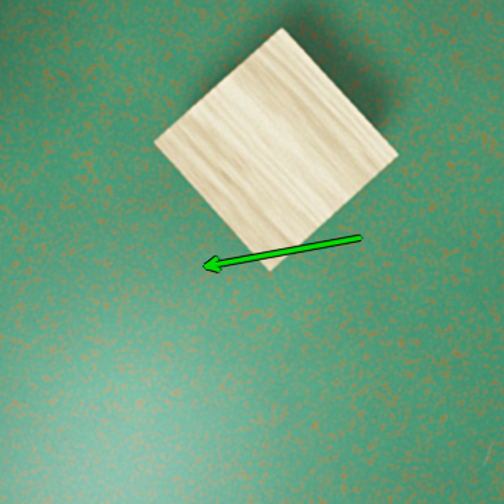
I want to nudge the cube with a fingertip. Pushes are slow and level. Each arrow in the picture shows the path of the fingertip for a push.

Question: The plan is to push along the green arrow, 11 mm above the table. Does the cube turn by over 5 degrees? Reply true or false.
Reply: true

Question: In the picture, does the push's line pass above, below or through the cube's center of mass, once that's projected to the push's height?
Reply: Below it

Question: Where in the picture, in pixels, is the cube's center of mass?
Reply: (271, 156)

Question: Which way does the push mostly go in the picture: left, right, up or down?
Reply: left

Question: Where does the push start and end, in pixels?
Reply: From (359, 237) to (206, 266)
